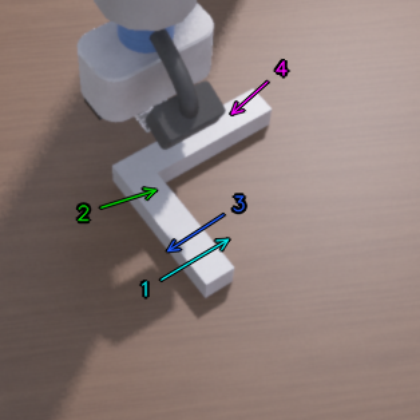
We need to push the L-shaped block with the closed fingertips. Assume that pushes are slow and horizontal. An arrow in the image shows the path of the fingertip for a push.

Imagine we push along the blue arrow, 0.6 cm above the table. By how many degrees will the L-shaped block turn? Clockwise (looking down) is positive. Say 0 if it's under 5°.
18
